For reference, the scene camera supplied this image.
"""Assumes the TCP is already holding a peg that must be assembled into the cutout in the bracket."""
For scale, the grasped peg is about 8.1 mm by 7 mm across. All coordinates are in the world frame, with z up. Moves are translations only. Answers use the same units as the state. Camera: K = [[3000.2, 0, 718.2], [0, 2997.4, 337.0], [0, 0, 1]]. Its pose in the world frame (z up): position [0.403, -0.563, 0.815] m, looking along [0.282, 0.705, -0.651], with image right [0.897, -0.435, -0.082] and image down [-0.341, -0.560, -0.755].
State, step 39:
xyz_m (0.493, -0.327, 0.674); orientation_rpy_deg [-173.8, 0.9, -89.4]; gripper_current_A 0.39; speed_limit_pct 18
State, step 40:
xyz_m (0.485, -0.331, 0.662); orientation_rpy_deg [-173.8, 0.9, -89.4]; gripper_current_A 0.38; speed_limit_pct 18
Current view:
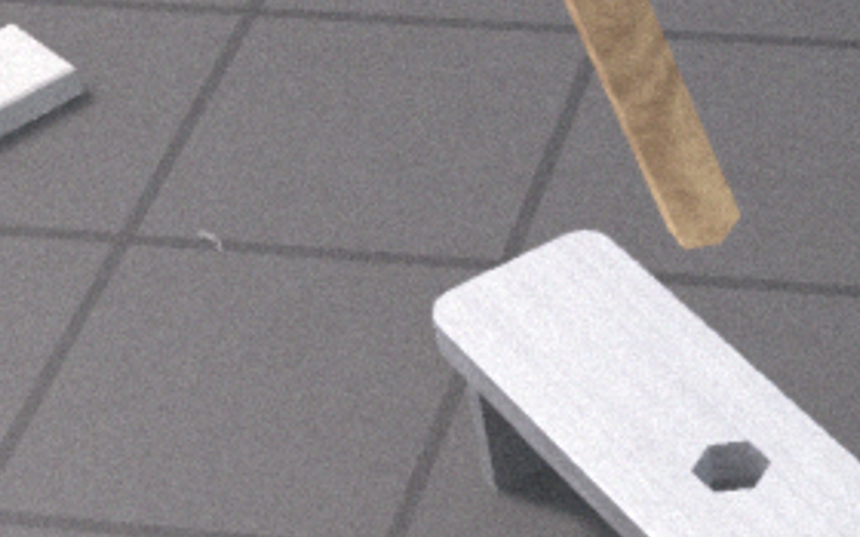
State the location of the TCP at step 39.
(0.493, -0.327, 0.674)
